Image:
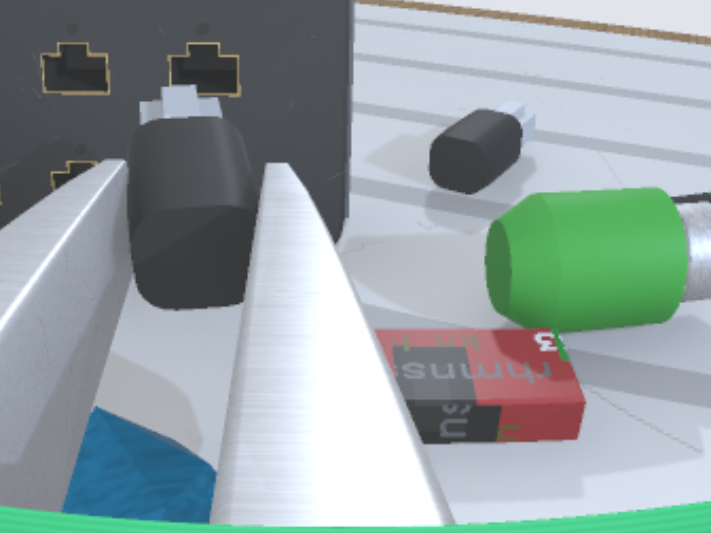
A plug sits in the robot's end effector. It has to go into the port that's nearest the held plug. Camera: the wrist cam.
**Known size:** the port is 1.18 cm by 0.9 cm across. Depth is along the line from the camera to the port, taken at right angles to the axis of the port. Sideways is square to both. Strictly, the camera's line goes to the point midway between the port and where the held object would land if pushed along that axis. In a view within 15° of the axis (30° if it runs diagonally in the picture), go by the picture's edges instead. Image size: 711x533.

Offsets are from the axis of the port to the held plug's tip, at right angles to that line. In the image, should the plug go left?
No
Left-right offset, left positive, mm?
1 mm
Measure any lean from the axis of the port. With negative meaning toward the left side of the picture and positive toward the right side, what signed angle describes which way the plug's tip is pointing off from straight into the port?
-12°
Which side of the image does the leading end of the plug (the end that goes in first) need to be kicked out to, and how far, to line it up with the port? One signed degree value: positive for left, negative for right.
-12°
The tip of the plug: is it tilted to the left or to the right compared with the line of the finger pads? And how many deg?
left, 11°
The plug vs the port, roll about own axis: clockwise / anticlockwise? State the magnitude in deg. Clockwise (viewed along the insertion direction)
0°
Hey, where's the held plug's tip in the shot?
x=179, y=119
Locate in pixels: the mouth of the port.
x=204, y=75
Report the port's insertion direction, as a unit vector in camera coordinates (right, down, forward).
[0.03, -0.29, 0.96]
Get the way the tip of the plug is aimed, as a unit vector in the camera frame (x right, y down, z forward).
[-0.16, -0.36, 0.92]
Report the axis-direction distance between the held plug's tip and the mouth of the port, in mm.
24 mm
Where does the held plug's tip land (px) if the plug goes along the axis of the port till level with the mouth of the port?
x=198, y=74
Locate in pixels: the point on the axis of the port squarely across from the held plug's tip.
x=186, y=120
